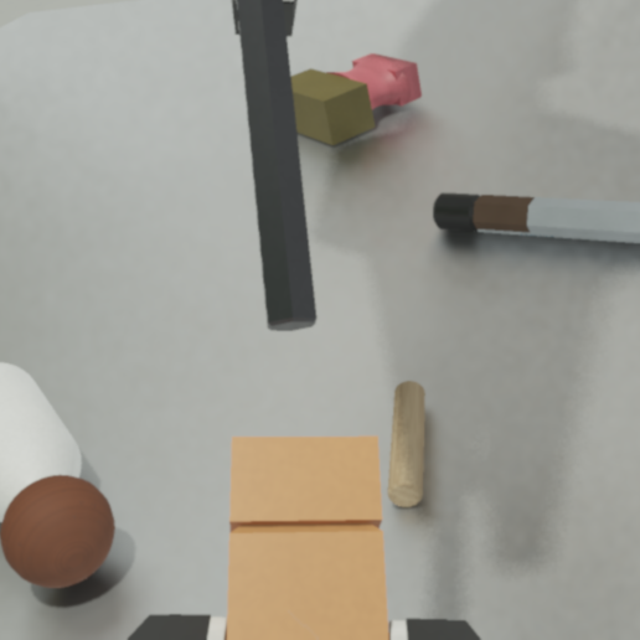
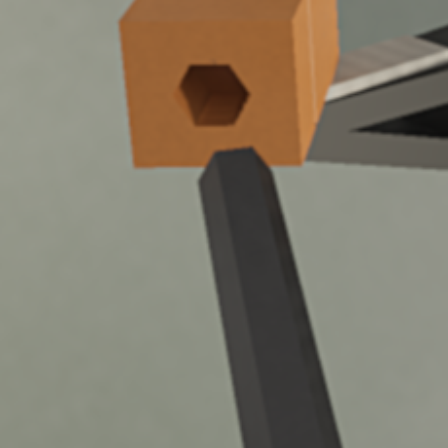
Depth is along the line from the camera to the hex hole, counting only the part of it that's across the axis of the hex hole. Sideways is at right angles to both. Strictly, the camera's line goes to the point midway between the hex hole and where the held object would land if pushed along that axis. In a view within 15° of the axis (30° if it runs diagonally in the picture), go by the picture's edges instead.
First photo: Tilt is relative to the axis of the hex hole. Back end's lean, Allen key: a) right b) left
b
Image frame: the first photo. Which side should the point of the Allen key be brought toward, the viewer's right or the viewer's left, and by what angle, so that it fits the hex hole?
The viewer's left, 5°
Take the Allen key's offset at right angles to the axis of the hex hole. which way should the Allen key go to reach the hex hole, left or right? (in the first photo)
right
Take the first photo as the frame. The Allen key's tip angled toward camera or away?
away
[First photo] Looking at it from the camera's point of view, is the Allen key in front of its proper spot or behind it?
front
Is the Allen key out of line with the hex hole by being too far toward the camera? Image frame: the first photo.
Yes
